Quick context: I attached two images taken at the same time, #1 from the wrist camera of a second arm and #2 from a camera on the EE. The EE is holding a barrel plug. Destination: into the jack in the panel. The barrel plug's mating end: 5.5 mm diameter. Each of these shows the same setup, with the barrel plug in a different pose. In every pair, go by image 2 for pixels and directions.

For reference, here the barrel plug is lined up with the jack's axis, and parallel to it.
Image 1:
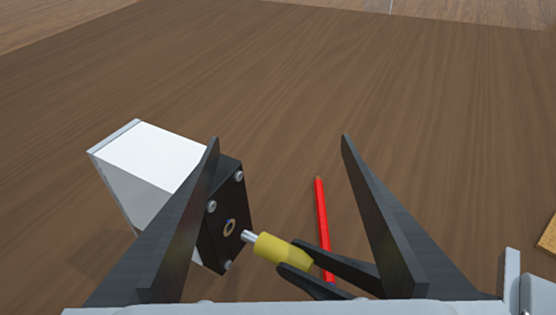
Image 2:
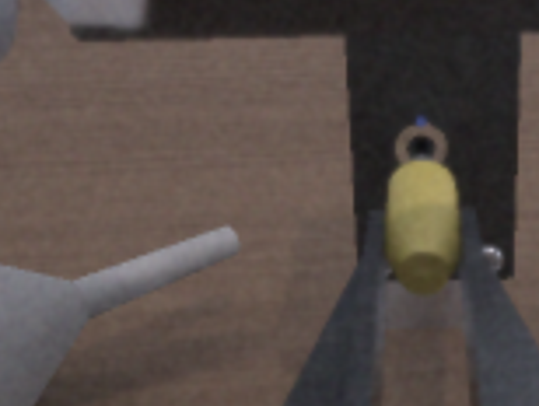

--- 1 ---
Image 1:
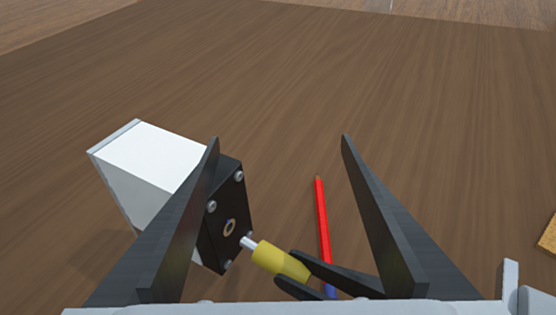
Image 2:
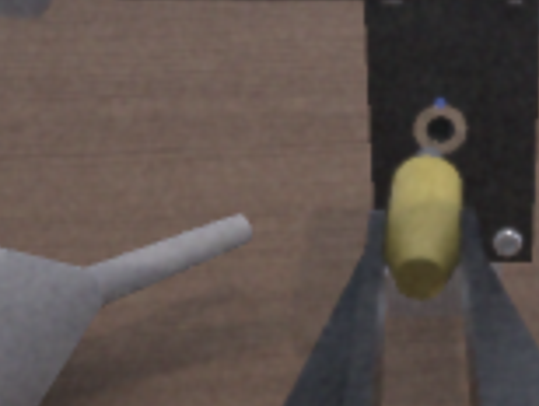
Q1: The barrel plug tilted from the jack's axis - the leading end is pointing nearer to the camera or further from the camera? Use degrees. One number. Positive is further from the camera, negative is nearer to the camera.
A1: -4
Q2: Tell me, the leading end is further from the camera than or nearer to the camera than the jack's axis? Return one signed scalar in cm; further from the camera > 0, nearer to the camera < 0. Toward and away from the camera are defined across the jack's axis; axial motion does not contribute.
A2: 0.2
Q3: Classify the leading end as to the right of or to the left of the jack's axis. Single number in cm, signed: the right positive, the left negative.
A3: -0.3
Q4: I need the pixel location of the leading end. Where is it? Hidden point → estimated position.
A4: (428, 158)

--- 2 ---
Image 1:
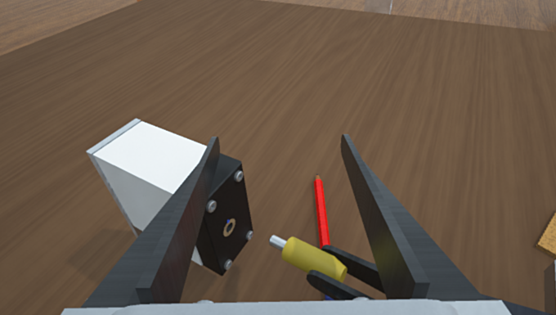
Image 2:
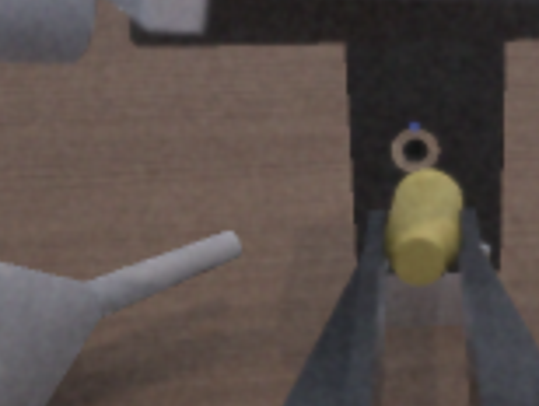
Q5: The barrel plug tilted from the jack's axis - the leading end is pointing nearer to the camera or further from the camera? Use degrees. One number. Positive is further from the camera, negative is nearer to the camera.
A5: 7
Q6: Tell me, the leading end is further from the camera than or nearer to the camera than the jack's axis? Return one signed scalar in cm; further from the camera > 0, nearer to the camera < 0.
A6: -0.3
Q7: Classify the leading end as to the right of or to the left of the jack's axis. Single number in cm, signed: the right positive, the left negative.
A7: 0.3
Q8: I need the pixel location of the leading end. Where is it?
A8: (431, 183)
